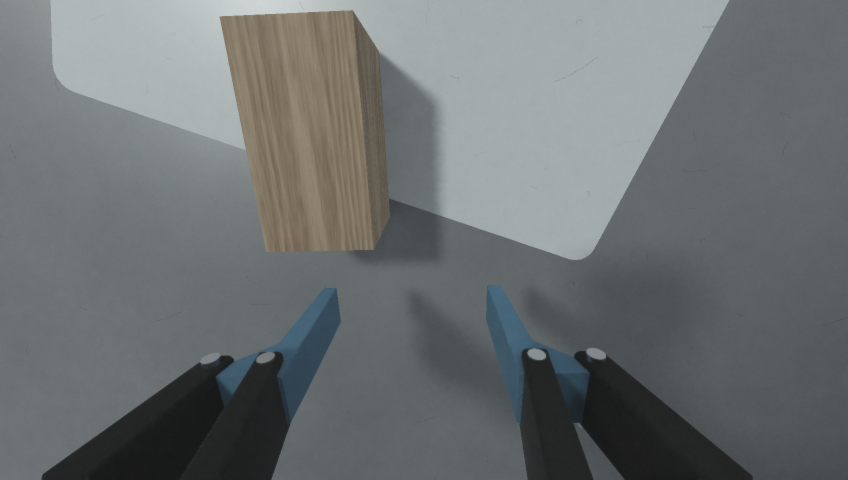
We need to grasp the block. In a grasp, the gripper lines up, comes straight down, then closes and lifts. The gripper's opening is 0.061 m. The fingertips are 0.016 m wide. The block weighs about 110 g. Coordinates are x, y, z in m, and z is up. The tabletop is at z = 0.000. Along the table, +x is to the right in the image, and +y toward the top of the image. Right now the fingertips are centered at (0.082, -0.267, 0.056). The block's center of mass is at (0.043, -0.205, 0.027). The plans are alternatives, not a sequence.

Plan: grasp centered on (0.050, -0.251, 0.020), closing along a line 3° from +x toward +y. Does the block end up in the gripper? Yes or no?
No

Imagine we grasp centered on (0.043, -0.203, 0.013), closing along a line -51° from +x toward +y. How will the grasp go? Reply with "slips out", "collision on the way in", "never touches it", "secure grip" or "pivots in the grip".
collision on the way in

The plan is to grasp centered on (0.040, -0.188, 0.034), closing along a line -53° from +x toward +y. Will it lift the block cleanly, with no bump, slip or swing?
No.

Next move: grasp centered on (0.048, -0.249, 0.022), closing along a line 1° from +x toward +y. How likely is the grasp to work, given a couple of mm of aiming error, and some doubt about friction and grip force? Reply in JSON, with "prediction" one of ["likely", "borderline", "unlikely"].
{"prediction": "borderline"}
